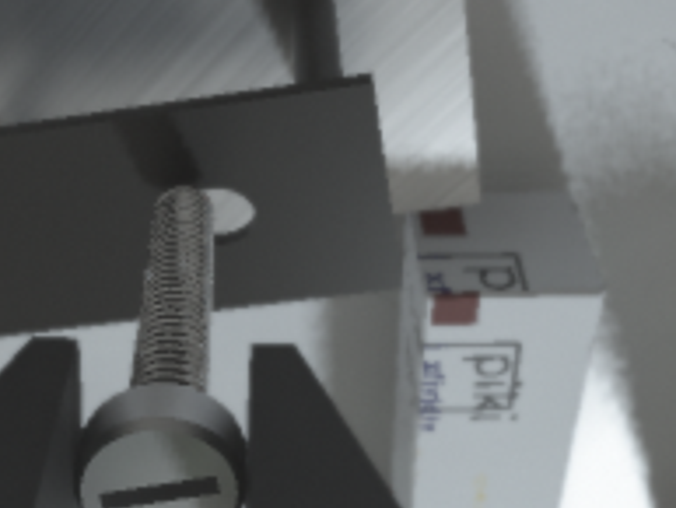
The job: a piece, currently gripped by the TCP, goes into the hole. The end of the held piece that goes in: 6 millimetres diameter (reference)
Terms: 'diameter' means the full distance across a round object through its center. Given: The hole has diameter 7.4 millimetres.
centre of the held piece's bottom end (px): [184, 212]
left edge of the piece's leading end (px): [155, 210]
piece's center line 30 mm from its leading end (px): [166, 412]
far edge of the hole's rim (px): [215, 244]
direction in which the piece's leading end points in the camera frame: [-0.02, -0.38, 0.92]
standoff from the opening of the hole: 2 mm
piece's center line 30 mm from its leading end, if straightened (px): [161, 478]
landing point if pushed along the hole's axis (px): [185, 201]
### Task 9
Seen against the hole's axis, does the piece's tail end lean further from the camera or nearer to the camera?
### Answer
nearer
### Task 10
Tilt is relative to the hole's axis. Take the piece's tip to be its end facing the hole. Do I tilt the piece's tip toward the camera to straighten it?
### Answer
Yes.
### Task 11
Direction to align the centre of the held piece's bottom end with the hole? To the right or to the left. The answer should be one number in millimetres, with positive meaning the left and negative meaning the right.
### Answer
-3
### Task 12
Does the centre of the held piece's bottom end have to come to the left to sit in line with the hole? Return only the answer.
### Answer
no
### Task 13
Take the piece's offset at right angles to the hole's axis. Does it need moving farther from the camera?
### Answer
Yes.
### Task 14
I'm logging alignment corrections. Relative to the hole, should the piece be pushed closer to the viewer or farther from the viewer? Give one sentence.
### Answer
It should be pushed farther from the viewer.
